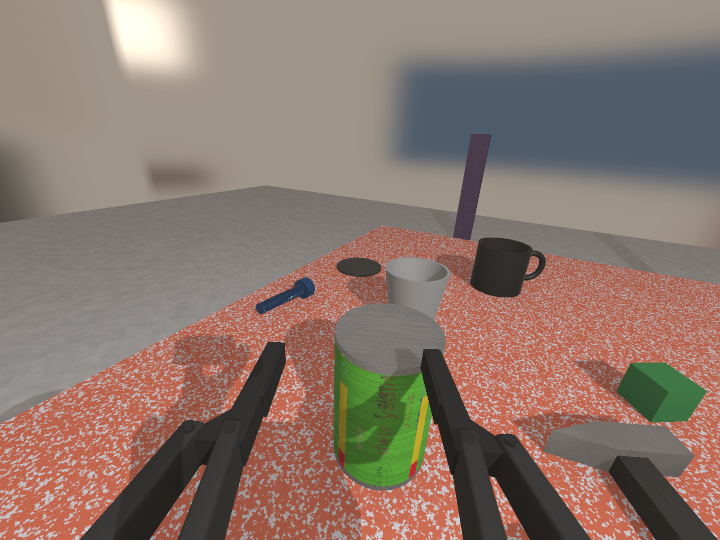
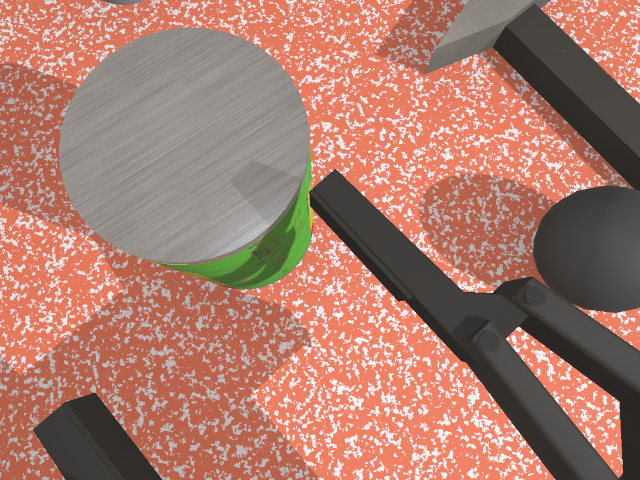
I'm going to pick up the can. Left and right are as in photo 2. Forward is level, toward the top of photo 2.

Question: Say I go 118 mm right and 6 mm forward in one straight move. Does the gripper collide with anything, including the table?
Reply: No.
